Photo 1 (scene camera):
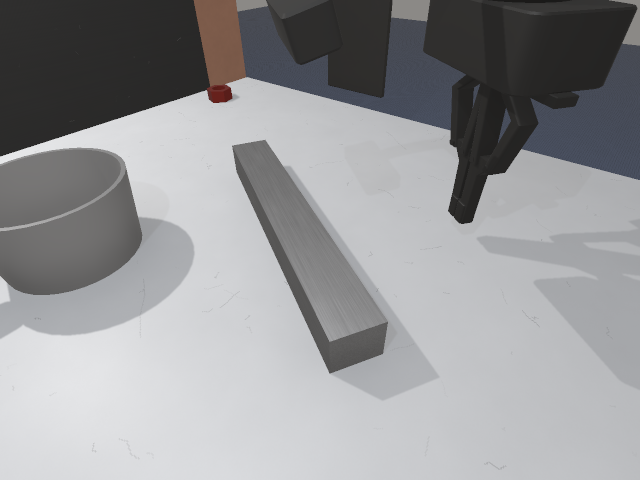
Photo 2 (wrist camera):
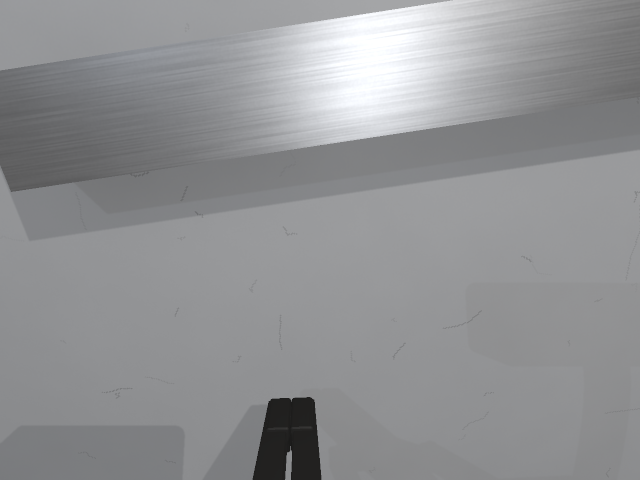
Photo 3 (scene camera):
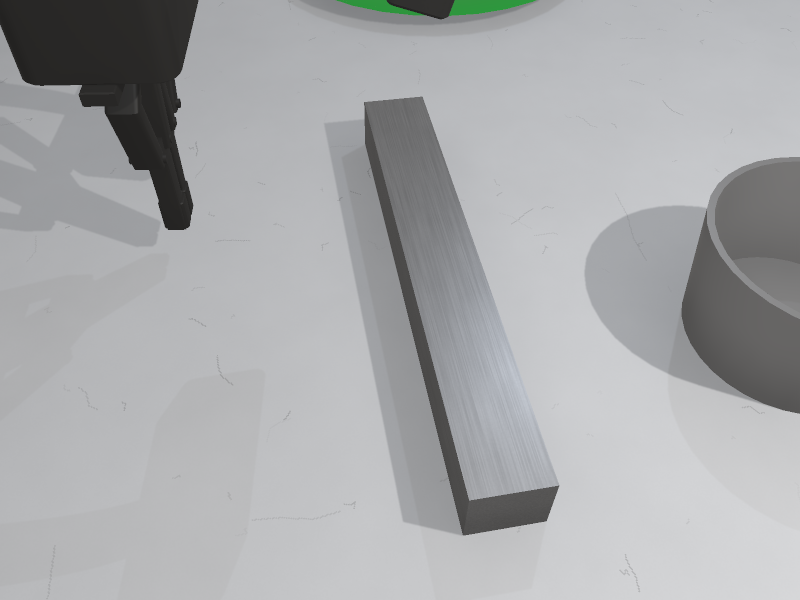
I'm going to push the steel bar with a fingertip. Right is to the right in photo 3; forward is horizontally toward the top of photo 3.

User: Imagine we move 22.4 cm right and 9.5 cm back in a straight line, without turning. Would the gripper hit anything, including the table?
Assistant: Yes.
